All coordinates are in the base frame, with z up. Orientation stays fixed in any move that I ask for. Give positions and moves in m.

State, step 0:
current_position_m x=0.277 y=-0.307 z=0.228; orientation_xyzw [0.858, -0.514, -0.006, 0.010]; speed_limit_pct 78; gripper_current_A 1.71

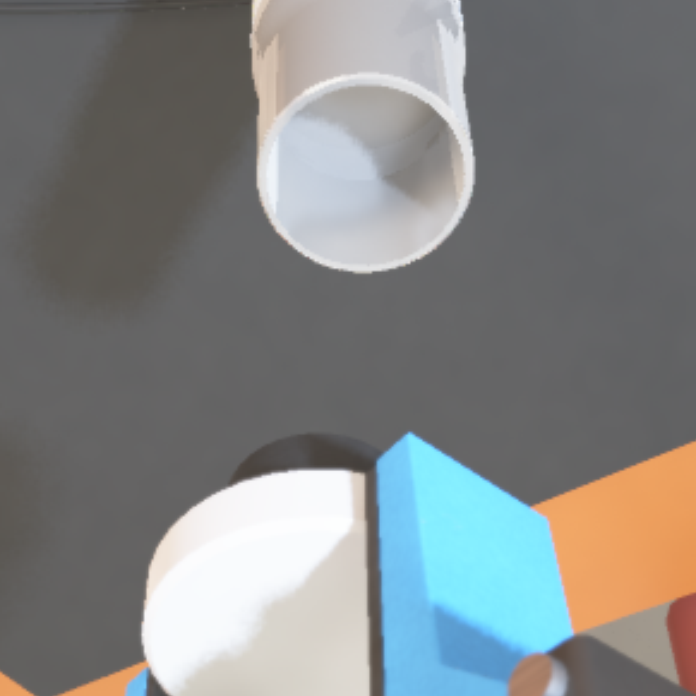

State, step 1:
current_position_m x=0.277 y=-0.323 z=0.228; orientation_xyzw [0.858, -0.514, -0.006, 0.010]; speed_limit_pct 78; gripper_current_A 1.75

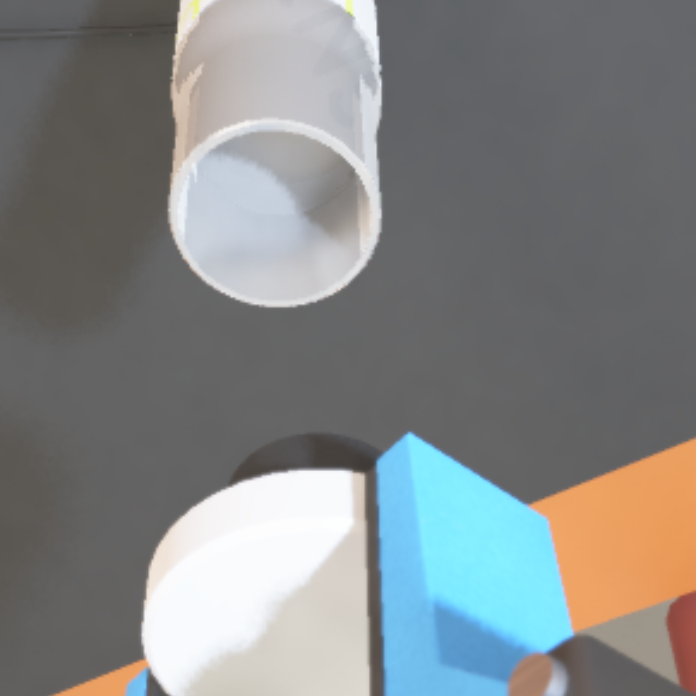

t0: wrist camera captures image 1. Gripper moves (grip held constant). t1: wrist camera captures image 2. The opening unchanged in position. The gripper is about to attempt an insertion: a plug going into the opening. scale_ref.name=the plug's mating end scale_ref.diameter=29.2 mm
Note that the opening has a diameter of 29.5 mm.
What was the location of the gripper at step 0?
x=0.277 y=-0.307 z=0.228
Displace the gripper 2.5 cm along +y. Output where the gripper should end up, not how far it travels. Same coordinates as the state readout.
x=0.277 y=-0.298 z=0.228
